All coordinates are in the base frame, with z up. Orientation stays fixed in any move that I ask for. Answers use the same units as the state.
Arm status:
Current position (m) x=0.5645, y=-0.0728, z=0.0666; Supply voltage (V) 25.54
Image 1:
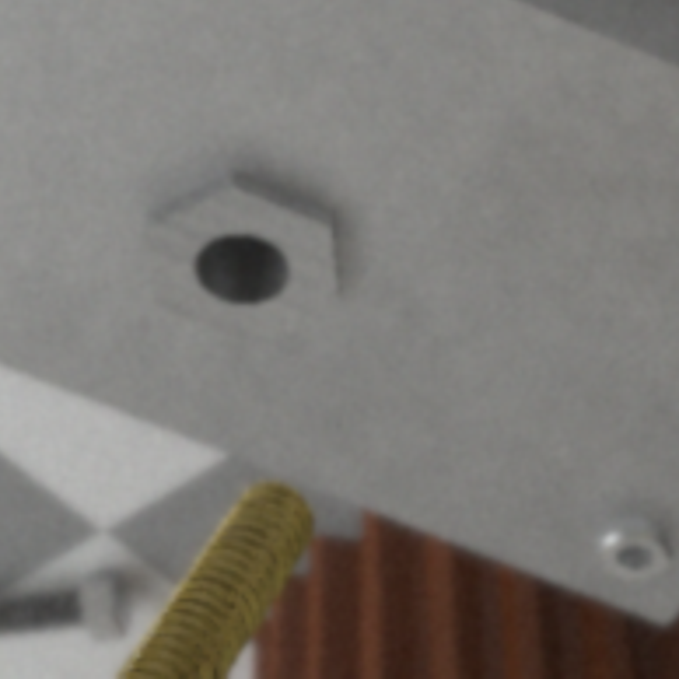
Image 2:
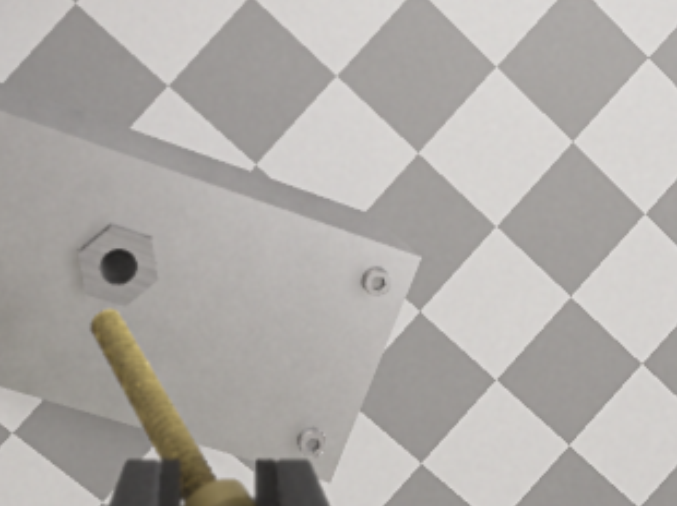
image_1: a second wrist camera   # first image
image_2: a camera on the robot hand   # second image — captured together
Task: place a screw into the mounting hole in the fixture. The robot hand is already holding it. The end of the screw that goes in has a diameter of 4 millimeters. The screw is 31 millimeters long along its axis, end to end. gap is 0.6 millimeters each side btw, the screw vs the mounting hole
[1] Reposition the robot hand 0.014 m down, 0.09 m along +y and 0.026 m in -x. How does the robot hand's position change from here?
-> x=-0.0260, y=0.0900, z=-0.0140
